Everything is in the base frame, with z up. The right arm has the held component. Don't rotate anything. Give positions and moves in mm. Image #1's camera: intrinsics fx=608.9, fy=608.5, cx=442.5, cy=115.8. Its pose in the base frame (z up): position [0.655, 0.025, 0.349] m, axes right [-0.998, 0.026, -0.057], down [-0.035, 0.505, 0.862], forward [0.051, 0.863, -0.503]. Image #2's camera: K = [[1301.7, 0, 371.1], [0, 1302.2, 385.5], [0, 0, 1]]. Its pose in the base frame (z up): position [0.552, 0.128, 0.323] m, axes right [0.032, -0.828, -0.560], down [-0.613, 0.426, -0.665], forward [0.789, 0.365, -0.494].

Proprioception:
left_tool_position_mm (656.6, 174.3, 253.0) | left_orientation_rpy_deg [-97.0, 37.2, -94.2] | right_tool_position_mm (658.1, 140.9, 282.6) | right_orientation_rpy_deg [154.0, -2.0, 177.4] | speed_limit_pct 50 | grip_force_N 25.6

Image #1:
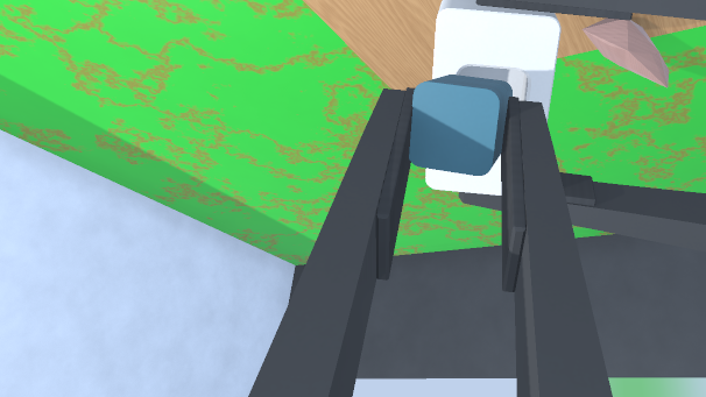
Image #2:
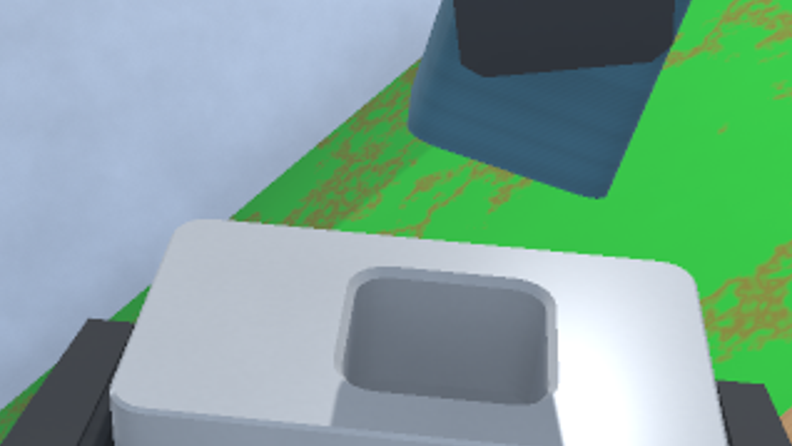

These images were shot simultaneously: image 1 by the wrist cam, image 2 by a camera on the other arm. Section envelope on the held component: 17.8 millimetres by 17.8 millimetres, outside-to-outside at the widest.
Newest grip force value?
25.6 N
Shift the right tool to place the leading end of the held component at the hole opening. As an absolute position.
(653.5, 154.2, 270.7)
